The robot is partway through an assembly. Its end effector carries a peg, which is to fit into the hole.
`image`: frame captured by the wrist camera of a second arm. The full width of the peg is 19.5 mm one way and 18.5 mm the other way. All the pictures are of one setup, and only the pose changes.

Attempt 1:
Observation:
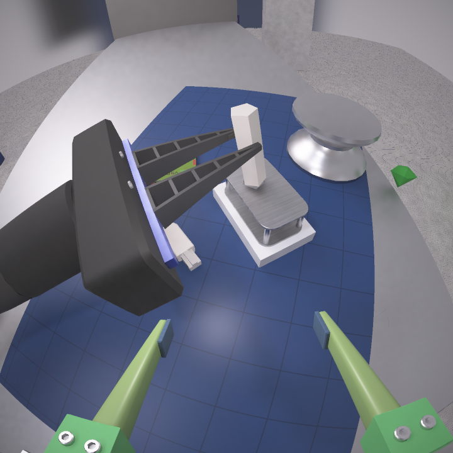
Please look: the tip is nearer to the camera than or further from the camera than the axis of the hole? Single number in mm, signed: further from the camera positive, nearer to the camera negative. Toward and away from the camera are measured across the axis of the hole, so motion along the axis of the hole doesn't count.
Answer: -2.2
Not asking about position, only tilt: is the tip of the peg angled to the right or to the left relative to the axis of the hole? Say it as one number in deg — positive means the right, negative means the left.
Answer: +9

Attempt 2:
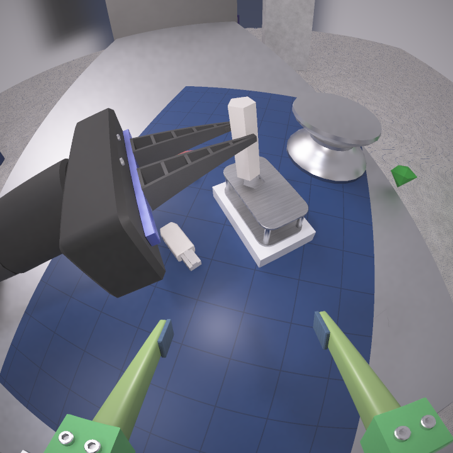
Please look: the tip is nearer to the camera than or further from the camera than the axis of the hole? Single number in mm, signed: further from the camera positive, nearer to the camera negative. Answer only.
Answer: +1.6
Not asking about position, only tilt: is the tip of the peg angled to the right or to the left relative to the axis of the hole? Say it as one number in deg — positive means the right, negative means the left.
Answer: +6

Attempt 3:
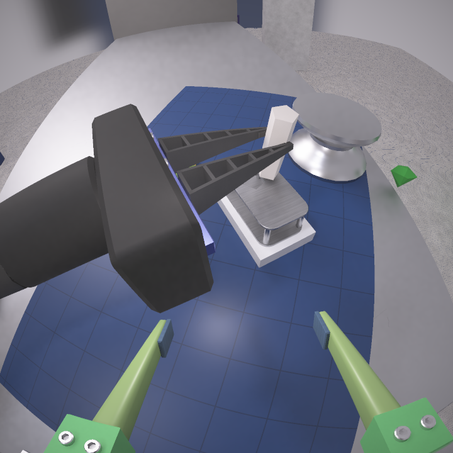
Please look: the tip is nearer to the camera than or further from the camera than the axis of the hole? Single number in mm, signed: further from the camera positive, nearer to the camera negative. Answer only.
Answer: +9.0
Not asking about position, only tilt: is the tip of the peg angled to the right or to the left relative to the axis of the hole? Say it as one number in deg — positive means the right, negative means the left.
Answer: -6

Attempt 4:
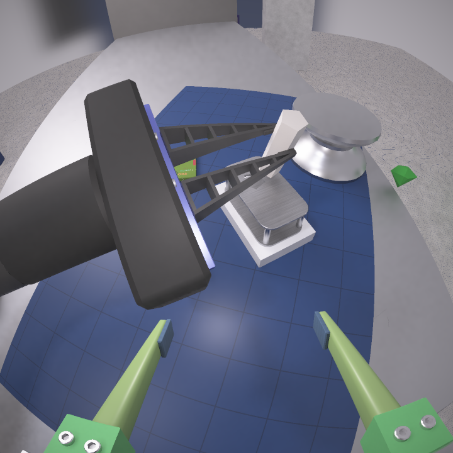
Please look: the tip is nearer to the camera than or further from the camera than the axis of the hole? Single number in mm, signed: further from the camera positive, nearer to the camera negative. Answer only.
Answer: +10.2
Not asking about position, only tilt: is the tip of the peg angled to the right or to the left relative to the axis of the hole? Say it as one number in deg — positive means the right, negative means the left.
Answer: -11

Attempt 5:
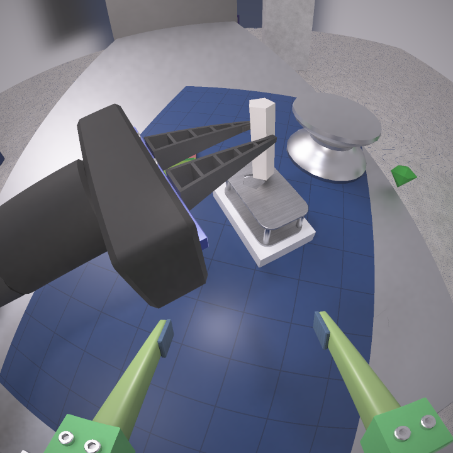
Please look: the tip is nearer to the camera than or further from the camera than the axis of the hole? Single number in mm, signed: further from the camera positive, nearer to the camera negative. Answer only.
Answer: +6.2
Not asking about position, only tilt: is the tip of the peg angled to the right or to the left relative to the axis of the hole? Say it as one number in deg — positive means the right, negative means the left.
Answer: +4

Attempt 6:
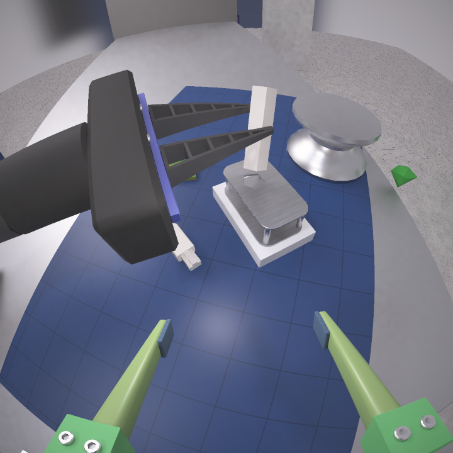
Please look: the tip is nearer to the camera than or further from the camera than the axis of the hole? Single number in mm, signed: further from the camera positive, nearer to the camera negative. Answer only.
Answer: -0.1
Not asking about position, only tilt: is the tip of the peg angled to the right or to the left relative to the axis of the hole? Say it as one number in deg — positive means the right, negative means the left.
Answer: -4

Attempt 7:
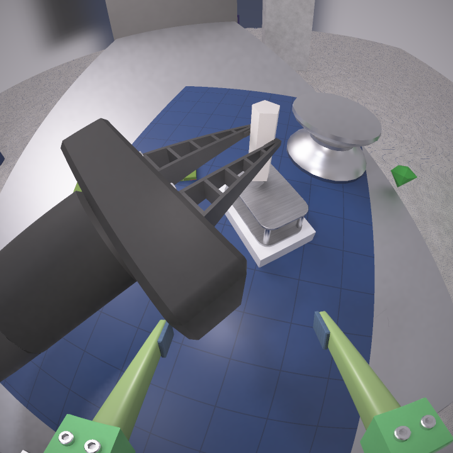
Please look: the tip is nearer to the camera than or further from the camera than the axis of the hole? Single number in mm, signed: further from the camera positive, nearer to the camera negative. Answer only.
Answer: +2.3
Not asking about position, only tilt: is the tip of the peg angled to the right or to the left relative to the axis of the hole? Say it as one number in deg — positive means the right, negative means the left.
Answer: -2
